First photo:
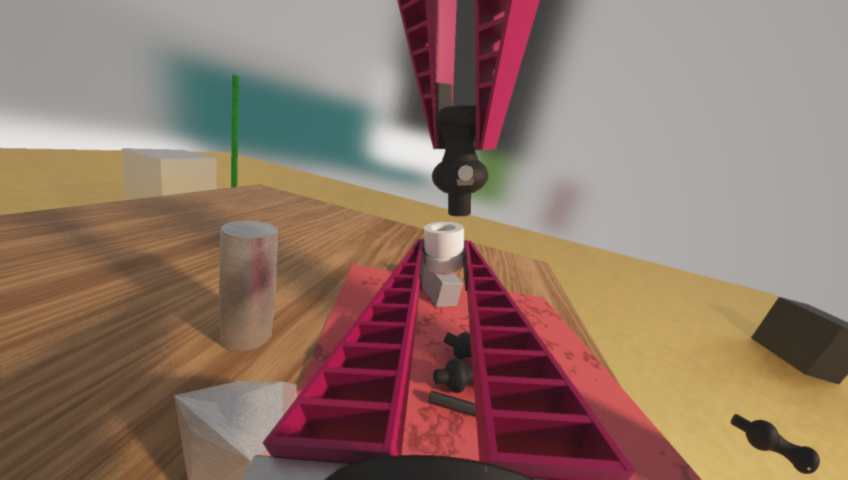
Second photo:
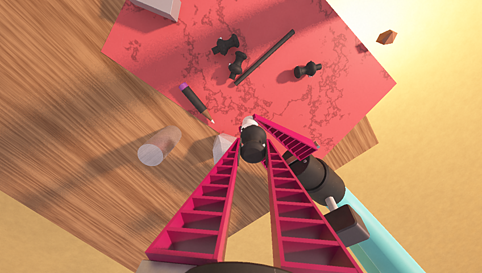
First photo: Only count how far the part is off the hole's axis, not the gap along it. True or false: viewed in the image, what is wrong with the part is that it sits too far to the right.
True
